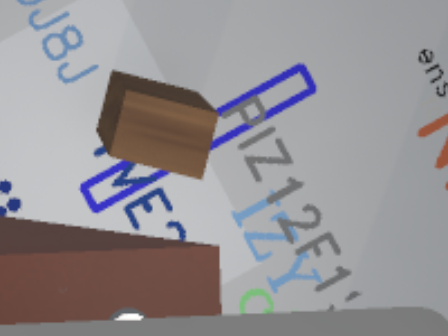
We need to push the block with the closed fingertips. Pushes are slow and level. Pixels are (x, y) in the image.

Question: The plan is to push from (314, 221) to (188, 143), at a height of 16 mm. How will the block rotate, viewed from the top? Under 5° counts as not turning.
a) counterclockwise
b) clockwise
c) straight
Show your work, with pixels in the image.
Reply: In the image, it goes mostly left.
The center of mass is at (155, 122).
The push's line passes through the center of mass.
Pushing left, through the center of mass, slides it with almost no turn.
Answer: c
